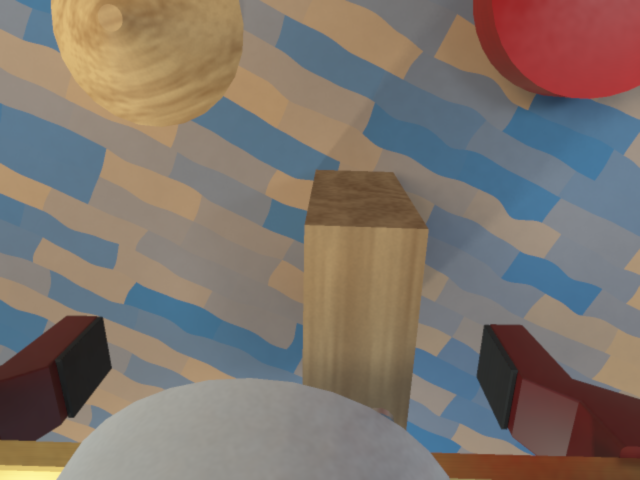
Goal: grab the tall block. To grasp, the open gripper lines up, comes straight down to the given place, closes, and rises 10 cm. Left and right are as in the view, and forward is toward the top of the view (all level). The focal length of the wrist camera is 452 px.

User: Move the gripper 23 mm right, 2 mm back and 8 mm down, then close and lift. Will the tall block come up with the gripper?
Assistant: Yes

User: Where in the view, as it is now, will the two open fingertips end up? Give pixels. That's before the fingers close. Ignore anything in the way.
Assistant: [204, 333] and [554, 341]
